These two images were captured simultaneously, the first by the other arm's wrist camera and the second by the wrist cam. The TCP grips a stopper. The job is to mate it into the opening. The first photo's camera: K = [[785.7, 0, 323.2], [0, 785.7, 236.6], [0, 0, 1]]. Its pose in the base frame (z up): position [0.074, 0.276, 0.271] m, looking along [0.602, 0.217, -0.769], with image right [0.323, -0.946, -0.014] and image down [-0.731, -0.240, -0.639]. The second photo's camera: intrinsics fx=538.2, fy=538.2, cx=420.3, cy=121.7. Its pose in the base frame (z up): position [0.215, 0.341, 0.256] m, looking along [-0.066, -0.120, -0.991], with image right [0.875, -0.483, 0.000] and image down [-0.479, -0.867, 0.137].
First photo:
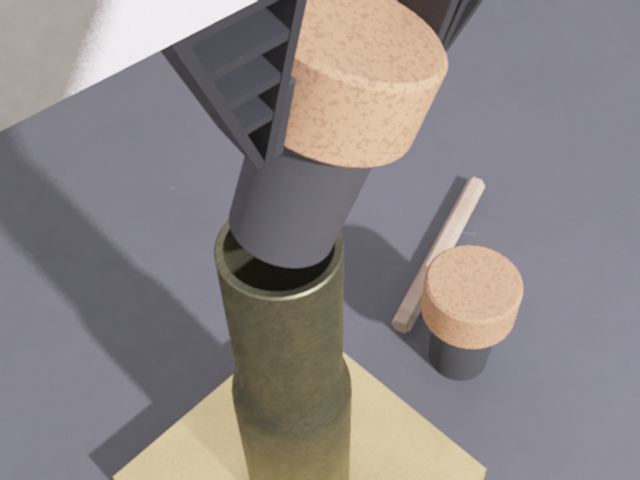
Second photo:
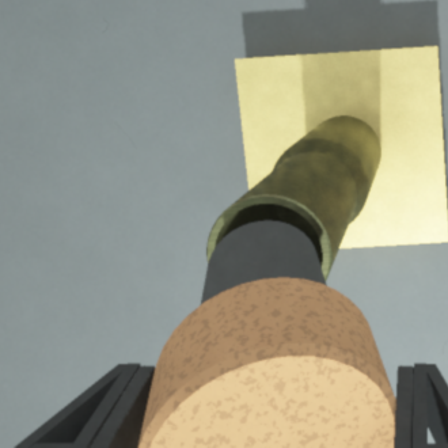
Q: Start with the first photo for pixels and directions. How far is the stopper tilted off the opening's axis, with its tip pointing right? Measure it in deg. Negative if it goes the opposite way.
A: -18.8

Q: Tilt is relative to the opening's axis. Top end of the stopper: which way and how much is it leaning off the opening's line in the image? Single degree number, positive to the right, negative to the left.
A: 18.8°

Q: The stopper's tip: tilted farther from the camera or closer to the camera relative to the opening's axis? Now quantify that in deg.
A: 4.5° closer

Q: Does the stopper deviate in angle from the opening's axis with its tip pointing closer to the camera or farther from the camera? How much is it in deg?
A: 4.5° closer
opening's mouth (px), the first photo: [278, 245]
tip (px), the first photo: [281, 227]
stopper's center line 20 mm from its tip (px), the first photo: [310, 150]
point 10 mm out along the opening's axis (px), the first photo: [275, 213]
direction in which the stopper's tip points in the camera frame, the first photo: [-0.30, 0.69, 0.66]
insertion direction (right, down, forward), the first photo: [0.01, 0.64, 0.77]
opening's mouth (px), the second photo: [268, 255]
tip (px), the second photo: [264, 269]
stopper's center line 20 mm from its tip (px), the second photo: [268, 330]
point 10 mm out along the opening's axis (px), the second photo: [254, 275]
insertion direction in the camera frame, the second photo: [0.00, -0.14, 0.99]
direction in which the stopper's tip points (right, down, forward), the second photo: [-0.30, -0.26, 0.92]
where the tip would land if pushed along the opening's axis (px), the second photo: [271, 258]
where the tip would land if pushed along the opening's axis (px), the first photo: [283, 245]
